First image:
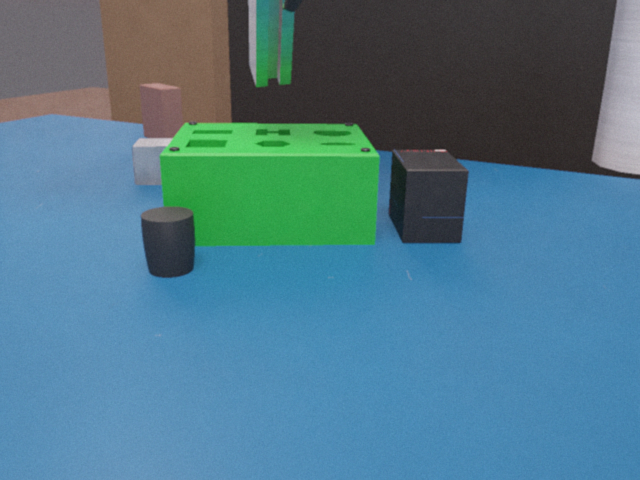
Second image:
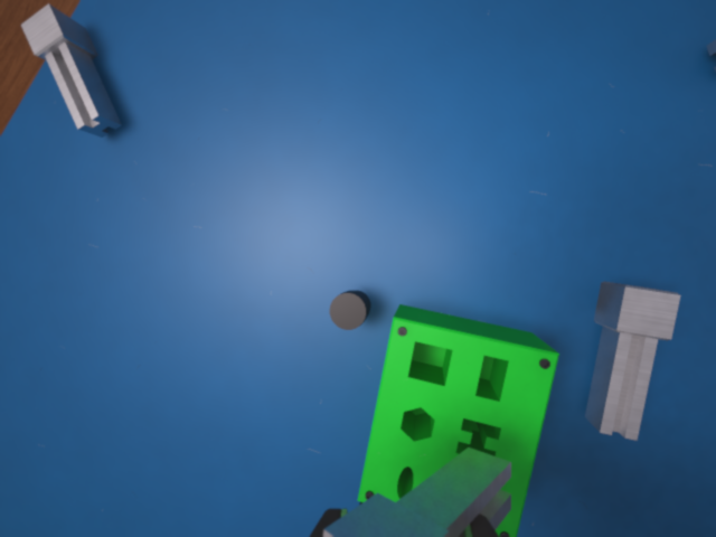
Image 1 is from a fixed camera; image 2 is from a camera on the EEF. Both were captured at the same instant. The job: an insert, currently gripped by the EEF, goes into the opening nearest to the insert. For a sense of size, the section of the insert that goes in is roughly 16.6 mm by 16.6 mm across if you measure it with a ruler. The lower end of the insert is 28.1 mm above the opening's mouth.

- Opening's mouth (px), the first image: [273, 132]
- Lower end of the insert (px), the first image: [269, 74]
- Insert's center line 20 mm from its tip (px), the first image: [270, 38]
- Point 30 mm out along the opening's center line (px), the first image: [272, 70]
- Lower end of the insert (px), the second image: [488, 476]
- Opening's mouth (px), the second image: [478, 440]
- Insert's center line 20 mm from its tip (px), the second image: [464, 500]
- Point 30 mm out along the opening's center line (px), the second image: [490, 483]
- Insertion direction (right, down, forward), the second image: [0.17, -0.04, 0.99]
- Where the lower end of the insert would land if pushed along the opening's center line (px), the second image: [478, 437]
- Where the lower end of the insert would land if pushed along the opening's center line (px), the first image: [270, 132]
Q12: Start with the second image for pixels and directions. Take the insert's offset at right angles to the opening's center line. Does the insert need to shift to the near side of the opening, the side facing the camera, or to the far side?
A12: far
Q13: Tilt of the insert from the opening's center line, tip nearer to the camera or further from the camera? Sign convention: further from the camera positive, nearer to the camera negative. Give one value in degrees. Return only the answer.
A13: 14
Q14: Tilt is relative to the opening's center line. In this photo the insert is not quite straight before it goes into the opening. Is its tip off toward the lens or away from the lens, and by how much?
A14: Away from the lens, 14°
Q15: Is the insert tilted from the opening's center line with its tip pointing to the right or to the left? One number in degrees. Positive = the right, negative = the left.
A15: 30
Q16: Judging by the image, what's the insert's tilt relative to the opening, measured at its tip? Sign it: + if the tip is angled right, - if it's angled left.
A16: 30°
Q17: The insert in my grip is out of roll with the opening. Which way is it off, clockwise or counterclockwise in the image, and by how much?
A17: Counterclockwise, by 12°.
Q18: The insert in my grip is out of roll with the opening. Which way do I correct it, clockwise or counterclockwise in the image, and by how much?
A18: Clockwise, by 12°.
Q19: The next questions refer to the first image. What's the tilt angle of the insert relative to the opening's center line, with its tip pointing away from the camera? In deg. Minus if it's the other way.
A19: 33
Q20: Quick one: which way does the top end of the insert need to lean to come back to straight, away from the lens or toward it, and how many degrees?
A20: Away from the lens, 33°
